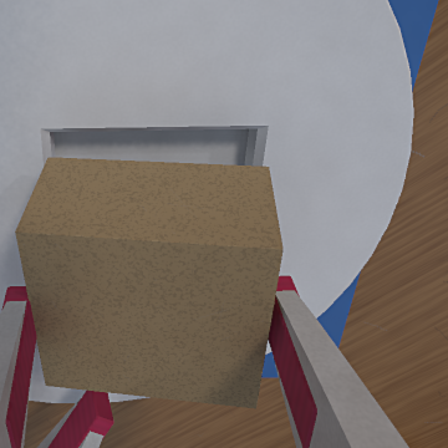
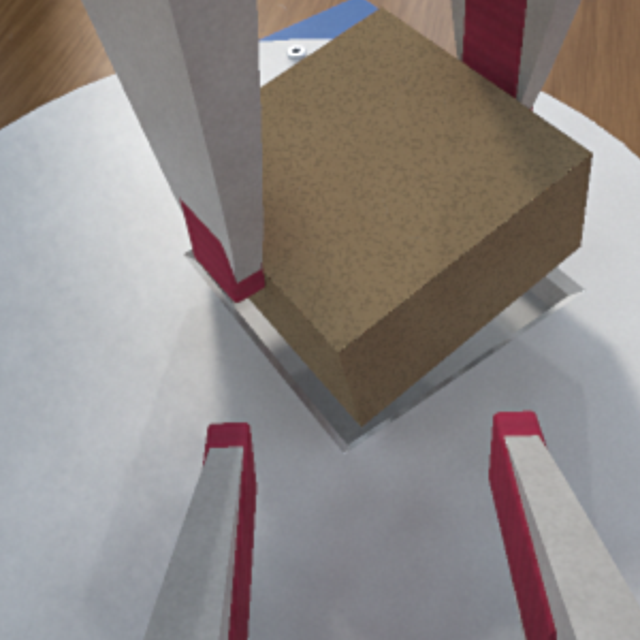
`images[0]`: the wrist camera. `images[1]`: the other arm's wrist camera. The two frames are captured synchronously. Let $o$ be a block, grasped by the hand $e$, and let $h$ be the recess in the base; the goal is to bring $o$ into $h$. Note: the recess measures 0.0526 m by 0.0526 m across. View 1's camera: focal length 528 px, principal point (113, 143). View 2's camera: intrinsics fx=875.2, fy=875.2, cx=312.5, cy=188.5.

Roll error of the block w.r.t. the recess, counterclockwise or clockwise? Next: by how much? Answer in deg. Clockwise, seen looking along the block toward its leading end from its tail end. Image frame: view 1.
counterclockwise, 2 deg
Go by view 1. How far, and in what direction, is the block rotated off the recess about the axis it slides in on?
2 degrees counterclockwise
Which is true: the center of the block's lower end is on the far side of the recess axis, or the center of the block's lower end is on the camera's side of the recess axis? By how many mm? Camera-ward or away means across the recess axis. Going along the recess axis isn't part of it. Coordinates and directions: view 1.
far side, 1.2 mm
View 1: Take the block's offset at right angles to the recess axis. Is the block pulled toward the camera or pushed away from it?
pushed
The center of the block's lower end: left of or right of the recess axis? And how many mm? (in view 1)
right, 0.3 mm
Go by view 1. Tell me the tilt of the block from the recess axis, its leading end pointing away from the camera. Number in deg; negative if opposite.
-3
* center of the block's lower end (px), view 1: (155, 243)
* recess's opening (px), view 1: (151, 218)
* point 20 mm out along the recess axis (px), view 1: (157, 269)
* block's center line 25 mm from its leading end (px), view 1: (146, 321)
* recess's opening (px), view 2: (376, 271)
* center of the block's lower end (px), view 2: (380, 243)
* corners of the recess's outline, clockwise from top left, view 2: (196, 255), (397, 147), (570, 289), (347, 439)
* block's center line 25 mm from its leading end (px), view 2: (364, 160)
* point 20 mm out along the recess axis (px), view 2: (373, 199)
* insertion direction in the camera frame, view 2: [0.08, 0.72, 0.69]
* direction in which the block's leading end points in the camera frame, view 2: [0.17, 0.61, 0.78]
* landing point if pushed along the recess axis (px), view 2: (381, 274)
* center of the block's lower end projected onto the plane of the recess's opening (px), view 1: (153, 222)
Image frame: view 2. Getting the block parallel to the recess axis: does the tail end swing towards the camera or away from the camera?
away
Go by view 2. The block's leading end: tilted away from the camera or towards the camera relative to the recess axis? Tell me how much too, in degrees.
away, 8 deg
